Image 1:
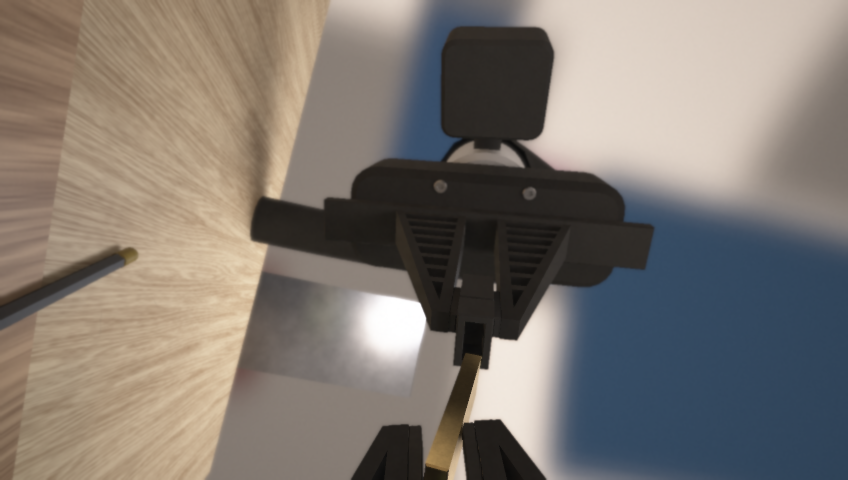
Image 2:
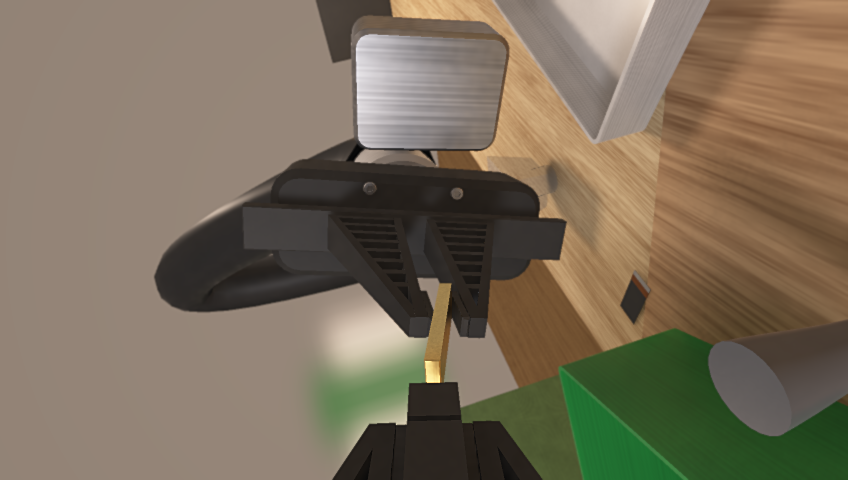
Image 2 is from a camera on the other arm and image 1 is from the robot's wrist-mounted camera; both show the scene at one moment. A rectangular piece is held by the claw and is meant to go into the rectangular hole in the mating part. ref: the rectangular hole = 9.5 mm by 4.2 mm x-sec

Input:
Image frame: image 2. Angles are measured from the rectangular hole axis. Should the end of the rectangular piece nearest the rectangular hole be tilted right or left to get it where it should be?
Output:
right
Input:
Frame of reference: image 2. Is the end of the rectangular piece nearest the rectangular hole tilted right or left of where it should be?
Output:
left
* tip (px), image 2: (433, 378)
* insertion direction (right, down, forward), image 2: [0.00, 0.31, -0.95]
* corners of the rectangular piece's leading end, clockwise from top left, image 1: (465, 352), (481, 355), (476, 394), (460, 390)
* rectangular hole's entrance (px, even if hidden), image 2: (434, 414)
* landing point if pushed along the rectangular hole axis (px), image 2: (434, 416)
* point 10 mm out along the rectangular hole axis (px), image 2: (433, 378)
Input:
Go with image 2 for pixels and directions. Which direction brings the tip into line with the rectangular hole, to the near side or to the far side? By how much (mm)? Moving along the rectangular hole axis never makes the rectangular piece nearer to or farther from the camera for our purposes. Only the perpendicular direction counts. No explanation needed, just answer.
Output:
0 mm
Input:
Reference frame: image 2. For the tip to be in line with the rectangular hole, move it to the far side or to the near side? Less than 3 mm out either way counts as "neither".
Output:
neither
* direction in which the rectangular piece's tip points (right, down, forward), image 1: [0.25, -0.22, 0.94]
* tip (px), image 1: (471, 373)
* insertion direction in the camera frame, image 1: [0.14, -0.31, 0.94]
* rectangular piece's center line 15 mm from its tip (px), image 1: (456, 419)
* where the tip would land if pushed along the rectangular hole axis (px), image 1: (472, 344)
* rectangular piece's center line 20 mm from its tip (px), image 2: (442, 321)
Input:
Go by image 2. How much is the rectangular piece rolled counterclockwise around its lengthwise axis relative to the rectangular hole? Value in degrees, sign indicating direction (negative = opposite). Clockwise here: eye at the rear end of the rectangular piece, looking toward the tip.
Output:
-2
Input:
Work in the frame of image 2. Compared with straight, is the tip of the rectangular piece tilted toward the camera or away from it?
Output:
The tip is tilted 4° away from the camera.
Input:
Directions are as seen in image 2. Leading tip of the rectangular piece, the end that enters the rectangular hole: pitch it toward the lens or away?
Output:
Toward the lens
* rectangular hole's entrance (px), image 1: (473, 342)
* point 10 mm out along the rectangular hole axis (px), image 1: (471, 369)
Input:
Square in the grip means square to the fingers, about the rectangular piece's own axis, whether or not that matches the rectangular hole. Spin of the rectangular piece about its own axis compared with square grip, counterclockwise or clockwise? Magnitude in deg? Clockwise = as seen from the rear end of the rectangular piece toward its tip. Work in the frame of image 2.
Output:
9° clockwise
